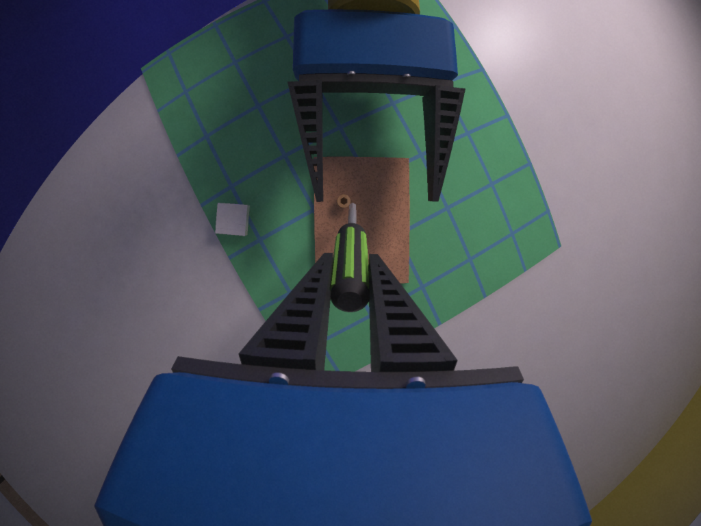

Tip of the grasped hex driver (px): [352, 206]
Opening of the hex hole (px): [343, 200]
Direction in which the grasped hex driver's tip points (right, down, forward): [0.02, -0.51, 0.86]
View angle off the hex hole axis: 5°
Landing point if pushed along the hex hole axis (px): [351, 206]
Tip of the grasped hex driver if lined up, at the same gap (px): [345, 200]

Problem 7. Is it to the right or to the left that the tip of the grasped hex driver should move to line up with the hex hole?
Left

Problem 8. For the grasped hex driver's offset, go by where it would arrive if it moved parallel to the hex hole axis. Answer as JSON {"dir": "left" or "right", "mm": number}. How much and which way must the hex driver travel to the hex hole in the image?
{"dir": "left", "mm": 5}

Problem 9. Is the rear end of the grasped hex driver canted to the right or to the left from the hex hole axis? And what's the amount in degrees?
6° left

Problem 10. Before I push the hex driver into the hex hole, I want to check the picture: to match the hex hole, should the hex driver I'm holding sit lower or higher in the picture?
higher

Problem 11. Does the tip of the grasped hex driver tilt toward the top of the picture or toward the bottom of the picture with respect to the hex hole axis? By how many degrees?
22° up

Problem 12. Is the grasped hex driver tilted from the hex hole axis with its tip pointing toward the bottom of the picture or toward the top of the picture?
Up

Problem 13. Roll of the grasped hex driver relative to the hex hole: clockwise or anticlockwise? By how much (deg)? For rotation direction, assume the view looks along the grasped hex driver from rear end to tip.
Hard to tell from this view: probably between 12° clockwise and 21° anticlockwise. I'd look again from closer, or from another side.
